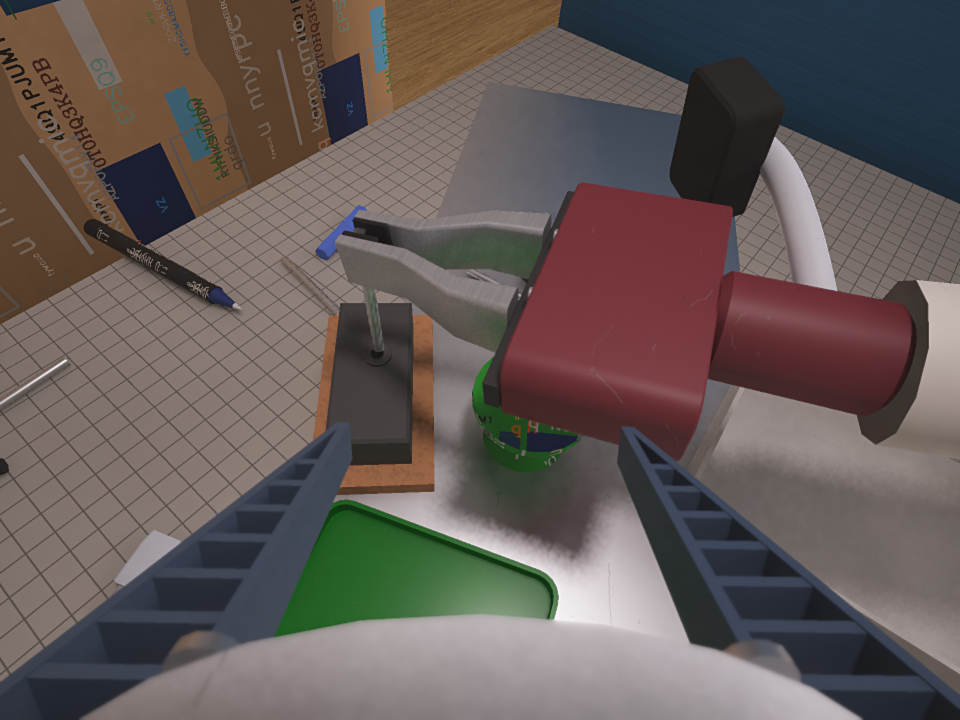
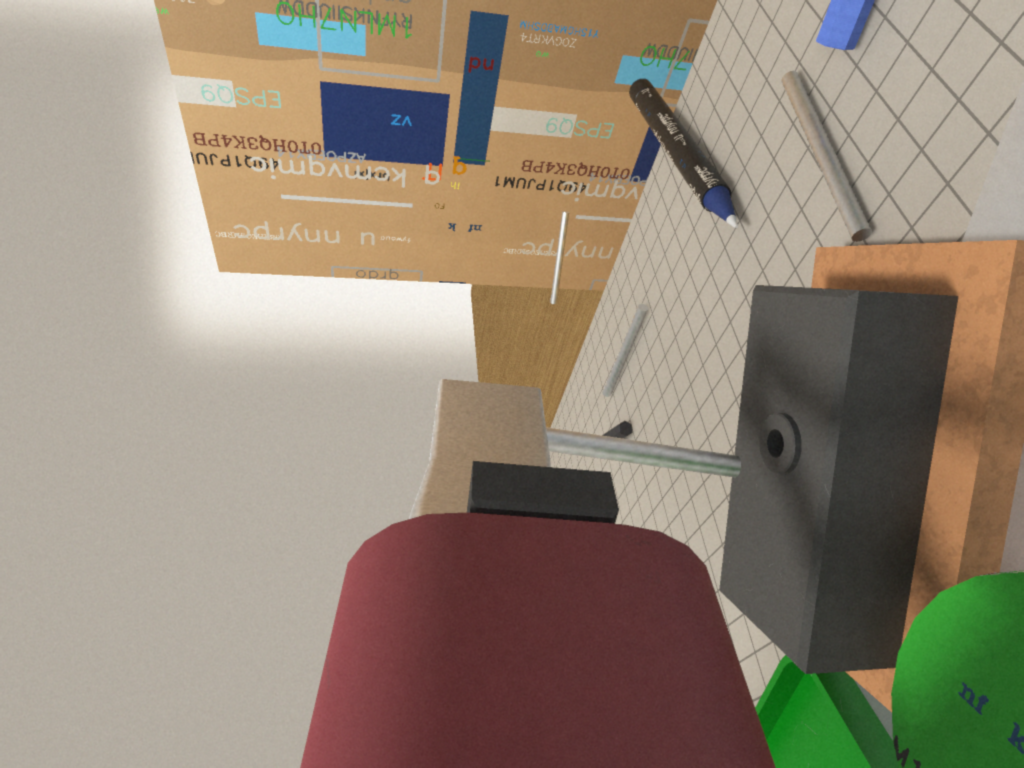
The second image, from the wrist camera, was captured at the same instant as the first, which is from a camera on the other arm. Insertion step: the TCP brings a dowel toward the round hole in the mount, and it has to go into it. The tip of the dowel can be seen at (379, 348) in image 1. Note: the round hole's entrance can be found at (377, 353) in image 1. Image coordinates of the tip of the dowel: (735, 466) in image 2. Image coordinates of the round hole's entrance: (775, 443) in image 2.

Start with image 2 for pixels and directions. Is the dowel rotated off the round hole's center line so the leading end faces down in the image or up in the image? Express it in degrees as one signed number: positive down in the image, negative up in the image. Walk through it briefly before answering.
Leading end at (735, 466)
30 mm back along its center line: (622, 450)
If it were straight, that would be at (621, 466)
The difference has a component of 16.6 px up in the image
At about 4.14 px/mm, that's 16.6 / 4.14 = 4.0 mm
Its tail end leans asin(4.0 / 30) = 8° that way, so its leading end points down in the image
Final answer: 8
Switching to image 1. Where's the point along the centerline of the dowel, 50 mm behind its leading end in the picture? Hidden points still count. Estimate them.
(366, 273)
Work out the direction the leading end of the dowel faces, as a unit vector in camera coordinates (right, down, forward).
[-0.03, 0.66, 0.75]
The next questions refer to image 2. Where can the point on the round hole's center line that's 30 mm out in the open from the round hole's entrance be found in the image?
(665, 443)
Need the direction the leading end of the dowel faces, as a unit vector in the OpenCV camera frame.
[0.97, 0.15, 0.18]
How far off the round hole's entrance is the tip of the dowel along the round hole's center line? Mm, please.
11.9 mm
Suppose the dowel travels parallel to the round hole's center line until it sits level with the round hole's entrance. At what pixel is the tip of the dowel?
(778, 466)
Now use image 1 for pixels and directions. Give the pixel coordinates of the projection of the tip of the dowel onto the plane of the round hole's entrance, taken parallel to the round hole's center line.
(381, 361)
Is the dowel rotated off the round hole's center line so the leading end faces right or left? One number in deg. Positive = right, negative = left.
0
